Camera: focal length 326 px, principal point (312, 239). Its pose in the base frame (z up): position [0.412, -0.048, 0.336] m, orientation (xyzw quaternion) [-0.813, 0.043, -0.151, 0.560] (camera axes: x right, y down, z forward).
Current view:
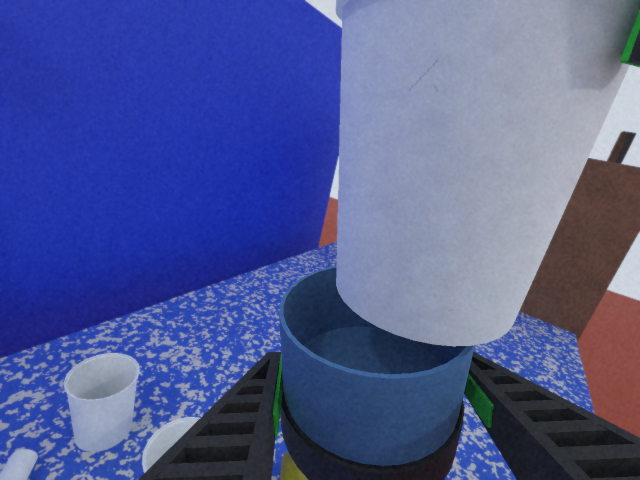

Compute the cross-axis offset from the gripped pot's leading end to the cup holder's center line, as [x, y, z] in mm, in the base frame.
[-13.6, 1.7, -3.0]
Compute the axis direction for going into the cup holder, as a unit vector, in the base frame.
[0.21, 0.00, -0.98]
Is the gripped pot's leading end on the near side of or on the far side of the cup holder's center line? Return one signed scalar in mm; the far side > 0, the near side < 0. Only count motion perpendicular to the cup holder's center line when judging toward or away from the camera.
6
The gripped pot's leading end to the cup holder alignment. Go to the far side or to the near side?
near side
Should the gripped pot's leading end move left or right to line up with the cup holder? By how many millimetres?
left, 13 mm
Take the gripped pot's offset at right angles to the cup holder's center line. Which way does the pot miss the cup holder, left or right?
right
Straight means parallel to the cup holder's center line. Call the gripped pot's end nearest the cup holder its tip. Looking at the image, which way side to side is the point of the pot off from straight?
Left
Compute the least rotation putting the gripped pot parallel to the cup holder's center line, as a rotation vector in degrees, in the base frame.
[-2, -3, 0]
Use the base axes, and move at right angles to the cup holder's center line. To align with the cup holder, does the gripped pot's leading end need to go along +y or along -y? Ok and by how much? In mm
+y, 2 mm
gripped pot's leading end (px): (419, 288)
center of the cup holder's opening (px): (373, 305)
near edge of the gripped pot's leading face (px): (420, 341)
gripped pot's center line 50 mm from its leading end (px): (456, 111)
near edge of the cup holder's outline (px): (359, 370)
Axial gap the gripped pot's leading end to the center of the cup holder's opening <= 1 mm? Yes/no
no
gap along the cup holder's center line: 5 mm
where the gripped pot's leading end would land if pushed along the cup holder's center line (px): (417, 302)
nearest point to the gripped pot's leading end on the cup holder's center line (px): (374, 291)
